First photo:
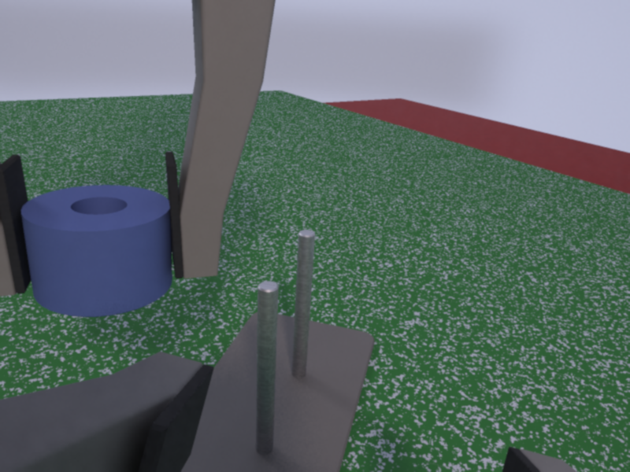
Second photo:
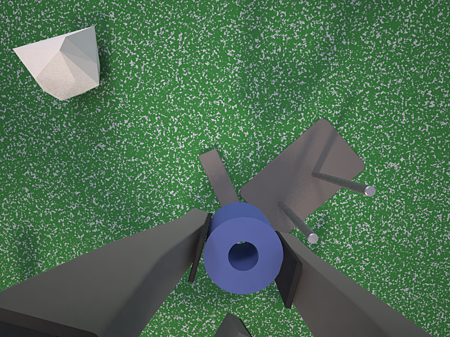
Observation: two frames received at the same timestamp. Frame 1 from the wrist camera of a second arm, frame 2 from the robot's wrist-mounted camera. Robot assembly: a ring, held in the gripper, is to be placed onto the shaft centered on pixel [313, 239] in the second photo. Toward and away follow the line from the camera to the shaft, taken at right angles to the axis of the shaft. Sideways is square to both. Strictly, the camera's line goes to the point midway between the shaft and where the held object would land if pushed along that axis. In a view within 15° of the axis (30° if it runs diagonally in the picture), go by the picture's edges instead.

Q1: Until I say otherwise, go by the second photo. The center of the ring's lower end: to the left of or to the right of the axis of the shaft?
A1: left
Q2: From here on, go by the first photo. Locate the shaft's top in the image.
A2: (268, 285)
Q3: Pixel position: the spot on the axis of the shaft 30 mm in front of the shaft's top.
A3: (270, 189)
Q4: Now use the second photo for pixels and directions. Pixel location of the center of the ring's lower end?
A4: (238, 232)
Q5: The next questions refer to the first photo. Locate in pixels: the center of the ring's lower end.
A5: (106, 283)
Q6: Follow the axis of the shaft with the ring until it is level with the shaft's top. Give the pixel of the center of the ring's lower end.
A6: (109, 309)
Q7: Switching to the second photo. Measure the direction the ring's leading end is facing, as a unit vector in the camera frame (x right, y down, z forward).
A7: [-0.02, -0.06, 1.00]
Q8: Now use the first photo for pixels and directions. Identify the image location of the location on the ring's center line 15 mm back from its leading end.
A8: (101, 229)
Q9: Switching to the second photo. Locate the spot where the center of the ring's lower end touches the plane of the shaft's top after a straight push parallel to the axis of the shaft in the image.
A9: (238, 225)
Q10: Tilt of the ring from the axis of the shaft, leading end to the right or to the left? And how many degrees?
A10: 2° left
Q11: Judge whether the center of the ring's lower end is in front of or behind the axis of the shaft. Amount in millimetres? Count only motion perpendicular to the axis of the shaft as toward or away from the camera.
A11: 27.2 mm in front
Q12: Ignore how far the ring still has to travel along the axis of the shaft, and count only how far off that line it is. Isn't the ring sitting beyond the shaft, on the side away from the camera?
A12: No
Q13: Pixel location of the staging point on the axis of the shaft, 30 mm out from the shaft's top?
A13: (348, 277)
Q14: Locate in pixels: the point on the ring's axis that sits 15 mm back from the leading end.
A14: (241, 247)
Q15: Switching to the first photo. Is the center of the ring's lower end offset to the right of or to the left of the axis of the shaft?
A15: left
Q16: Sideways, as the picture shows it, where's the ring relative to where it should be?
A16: Too far left
